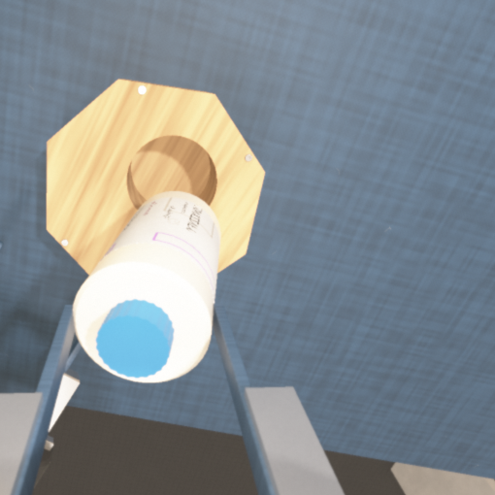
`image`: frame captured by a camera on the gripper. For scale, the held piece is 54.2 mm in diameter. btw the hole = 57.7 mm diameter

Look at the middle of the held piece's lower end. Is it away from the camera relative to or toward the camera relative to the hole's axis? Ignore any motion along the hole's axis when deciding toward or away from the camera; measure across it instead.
away
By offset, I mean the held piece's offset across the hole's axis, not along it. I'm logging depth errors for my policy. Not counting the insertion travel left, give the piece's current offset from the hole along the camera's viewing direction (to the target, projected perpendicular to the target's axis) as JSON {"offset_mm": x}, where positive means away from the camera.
{"offset_mm": 25}
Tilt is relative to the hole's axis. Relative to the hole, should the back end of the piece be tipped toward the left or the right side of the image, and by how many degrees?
Toward the right side, 9 degrees
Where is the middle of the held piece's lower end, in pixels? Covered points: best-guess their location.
(176, 234)
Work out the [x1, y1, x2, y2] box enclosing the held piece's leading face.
[135, 193, 217, 271]
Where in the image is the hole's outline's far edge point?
(176, 226)
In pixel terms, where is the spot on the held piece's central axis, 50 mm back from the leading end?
(162, 268)
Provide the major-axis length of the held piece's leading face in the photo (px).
83 px
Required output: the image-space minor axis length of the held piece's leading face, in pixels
77 px
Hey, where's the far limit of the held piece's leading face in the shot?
(179, 272)
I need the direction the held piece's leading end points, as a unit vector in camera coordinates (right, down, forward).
[0.14, -0.45, 0.88]
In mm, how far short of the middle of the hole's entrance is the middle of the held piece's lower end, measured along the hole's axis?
Hard to tell when looking along the axis: about 11 to 39 mm. A side view would settle it.
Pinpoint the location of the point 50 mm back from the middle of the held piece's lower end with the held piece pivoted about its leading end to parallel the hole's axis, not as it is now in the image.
(179, 268)
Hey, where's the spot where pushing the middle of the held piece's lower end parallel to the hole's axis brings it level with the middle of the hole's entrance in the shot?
(174, 221)
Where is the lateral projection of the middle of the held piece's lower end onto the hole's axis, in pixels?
(173, 193)
